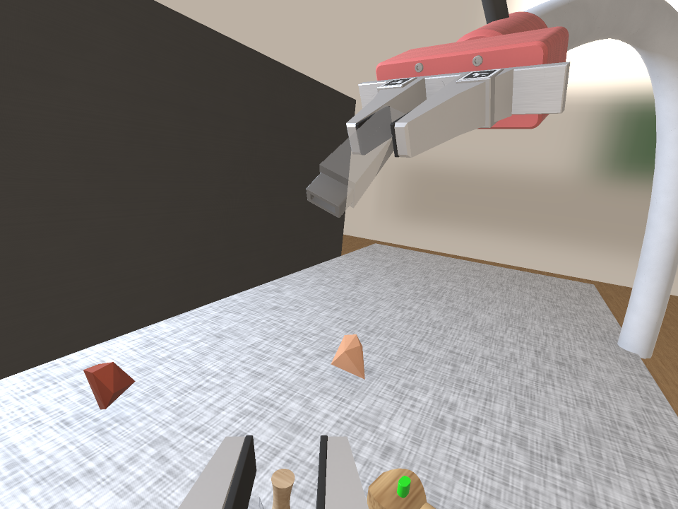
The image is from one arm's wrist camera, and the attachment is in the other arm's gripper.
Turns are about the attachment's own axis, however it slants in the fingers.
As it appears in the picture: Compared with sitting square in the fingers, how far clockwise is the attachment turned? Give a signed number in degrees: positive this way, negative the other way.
26
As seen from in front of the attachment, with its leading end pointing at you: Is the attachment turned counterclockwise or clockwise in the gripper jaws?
Clockwise
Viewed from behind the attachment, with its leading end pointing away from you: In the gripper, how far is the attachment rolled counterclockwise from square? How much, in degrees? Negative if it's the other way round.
26
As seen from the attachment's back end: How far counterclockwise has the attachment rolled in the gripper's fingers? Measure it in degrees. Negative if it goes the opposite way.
26
